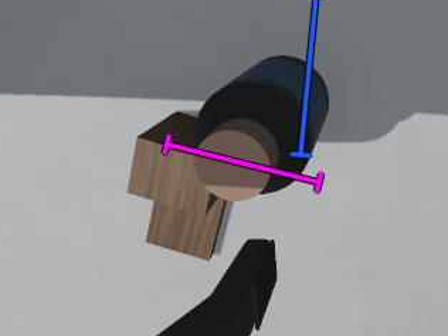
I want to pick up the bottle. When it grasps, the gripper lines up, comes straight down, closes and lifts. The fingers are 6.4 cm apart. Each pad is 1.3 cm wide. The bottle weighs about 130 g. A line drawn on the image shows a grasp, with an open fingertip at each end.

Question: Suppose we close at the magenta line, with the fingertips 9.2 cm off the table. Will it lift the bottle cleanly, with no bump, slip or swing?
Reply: Yes
